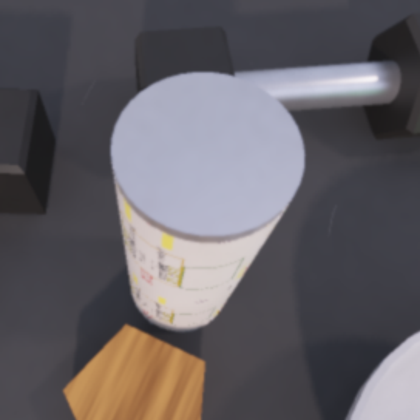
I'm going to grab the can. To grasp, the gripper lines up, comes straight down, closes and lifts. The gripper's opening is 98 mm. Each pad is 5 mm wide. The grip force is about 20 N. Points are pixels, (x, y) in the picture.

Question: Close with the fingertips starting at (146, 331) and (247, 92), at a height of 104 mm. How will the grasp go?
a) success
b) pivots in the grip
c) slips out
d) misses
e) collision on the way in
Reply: a
